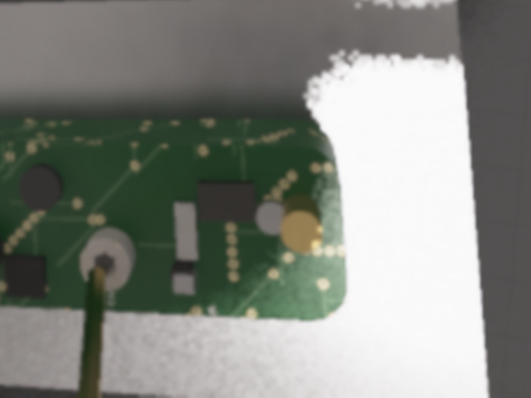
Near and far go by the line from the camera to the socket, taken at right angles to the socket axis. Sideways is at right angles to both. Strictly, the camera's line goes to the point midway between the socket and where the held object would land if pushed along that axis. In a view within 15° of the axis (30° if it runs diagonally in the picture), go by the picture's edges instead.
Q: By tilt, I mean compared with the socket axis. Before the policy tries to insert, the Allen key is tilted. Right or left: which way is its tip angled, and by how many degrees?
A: Left, 12 degrees
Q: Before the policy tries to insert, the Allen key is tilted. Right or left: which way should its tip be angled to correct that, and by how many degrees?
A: Right, 12 degrees
